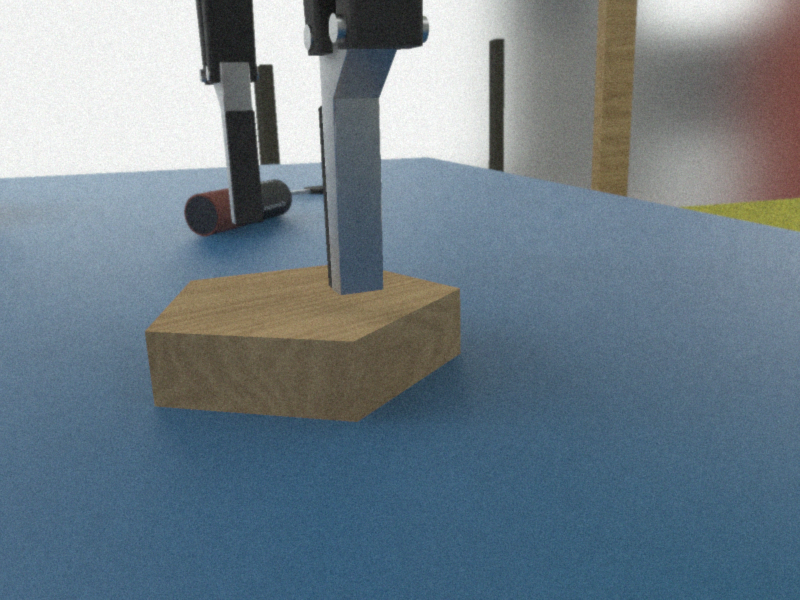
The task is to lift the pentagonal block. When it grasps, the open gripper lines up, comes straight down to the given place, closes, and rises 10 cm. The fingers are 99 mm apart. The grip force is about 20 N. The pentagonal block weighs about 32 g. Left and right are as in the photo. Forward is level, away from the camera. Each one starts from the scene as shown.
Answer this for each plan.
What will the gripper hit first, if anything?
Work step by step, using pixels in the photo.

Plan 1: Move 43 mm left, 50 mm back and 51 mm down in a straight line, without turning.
Path of the gripper's tip: (288, 247) to (85, 515)
Height above the table: 22 mm to -30 mm
After 9 mm, a finger hits the pentagonal block at (347, 314).
Answer: The pentagonal block

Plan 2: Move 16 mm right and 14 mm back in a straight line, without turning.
Path of the gripper's tip: (288, 247) to (342, 255)
Height above the table: 22 mm to 22 mm
Nothing is in the way.
Answer: Nothing

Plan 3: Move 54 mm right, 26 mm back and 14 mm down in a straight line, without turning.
Path of the gripper's tip: (288, 247) to (497, 316)
Height above the table: 22 mm to 8 mm
Nothing is in the way.
Answer: Nothing
